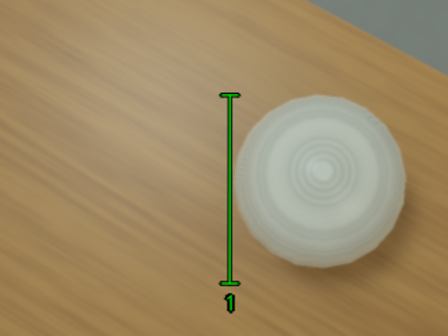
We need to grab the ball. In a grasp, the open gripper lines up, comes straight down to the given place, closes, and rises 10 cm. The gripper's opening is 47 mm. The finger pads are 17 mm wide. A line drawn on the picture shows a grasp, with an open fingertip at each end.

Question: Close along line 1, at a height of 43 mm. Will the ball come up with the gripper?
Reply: No.
